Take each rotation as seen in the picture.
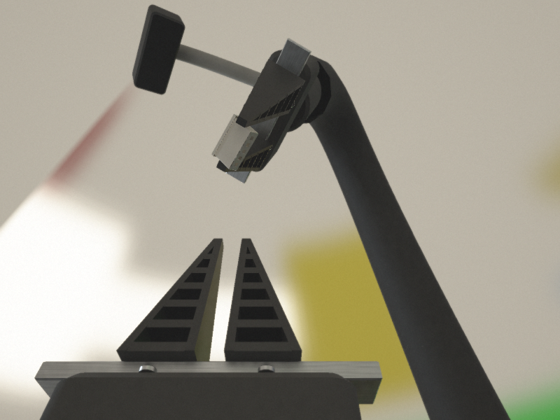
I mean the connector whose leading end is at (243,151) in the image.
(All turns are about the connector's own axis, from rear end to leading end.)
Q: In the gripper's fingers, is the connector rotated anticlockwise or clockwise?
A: Clockwise
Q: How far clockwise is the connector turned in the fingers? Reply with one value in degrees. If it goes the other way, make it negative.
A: 10
